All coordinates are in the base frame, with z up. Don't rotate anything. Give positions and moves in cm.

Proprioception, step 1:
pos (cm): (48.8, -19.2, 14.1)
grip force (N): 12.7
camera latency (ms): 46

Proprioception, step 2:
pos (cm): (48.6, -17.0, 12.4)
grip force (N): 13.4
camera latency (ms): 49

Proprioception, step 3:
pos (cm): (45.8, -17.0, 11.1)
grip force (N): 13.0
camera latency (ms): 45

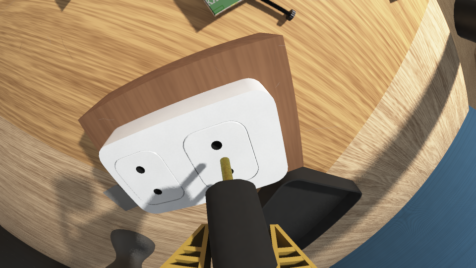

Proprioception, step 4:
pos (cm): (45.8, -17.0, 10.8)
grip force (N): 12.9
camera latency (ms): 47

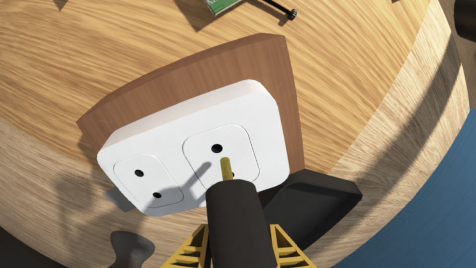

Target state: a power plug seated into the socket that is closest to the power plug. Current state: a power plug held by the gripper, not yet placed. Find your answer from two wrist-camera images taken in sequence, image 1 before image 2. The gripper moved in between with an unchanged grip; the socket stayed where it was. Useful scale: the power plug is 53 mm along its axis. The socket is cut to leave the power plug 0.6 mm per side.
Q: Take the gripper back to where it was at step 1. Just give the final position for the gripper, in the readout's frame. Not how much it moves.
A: (48.8, -19.2, 14.1)
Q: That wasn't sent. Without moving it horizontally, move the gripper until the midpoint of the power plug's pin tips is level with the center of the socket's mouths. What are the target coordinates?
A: (45.8, -17.0, 10.2)
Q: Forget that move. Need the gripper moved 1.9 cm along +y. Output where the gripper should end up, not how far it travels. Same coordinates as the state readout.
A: (45.8, -15.1, 10.8)
